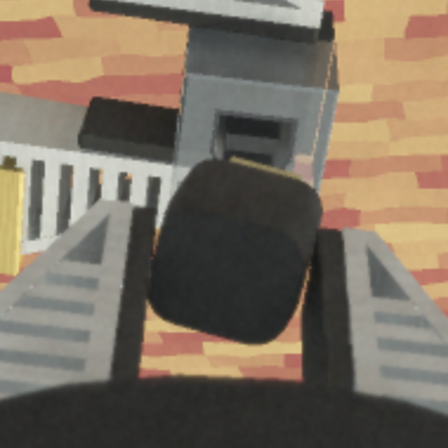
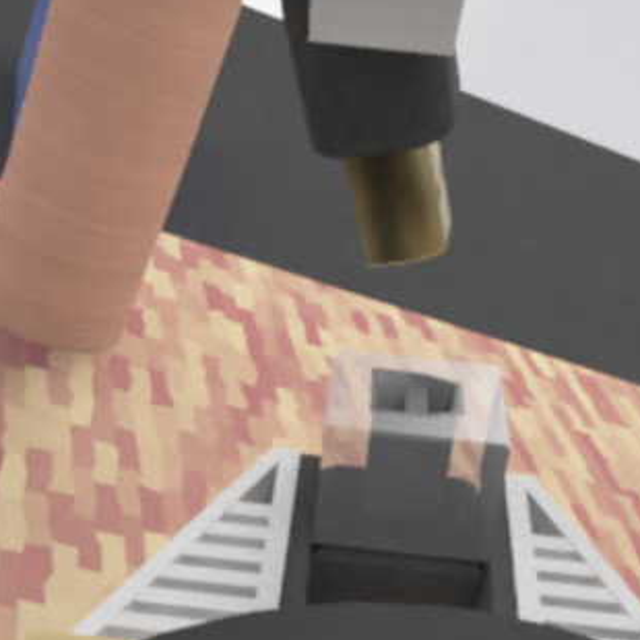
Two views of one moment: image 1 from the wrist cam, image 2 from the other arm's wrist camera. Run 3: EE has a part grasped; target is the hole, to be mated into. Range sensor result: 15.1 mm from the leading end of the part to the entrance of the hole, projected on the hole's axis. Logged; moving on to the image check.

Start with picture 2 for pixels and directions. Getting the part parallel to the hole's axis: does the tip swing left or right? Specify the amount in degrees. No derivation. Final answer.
16° left
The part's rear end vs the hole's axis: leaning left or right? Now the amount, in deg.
16° left
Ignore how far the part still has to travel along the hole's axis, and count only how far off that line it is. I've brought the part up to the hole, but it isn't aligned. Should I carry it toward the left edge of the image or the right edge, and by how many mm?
The right edge, 3 mm
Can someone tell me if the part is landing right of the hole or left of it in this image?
It's landing left of it.
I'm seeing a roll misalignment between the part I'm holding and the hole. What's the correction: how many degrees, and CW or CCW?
5° CCW
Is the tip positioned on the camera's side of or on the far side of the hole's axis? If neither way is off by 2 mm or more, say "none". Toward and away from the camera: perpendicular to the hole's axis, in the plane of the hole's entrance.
none
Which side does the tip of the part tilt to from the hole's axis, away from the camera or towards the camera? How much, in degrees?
10° away
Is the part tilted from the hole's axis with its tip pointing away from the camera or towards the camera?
Away
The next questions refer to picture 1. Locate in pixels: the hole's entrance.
(251, 147)
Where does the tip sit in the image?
(259, 196)
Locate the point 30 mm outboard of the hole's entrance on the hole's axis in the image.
(249, 294)
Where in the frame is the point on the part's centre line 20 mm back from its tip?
(237, 246)
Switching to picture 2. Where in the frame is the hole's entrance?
(417, 393)
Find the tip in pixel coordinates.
(410, 242)
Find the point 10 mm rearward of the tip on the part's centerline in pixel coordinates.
(391, 141)
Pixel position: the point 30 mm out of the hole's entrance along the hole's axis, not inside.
(464, 82)
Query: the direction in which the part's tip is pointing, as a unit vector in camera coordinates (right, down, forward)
[0.22, 0.75, 0.63]
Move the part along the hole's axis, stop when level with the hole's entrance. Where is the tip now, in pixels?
(389, 388)
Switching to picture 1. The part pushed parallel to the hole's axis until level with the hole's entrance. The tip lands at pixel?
(259, 128)
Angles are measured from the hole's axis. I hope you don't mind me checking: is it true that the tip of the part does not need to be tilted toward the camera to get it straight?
No
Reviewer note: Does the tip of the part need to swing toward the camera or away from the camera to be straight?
The tip needs to swing 18° toward the camera.
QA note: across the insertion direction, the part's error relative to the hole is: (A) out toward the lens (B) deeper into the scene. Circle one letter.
A
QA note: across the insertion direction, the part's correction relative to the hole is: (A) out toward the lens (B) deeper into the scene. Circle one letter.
B
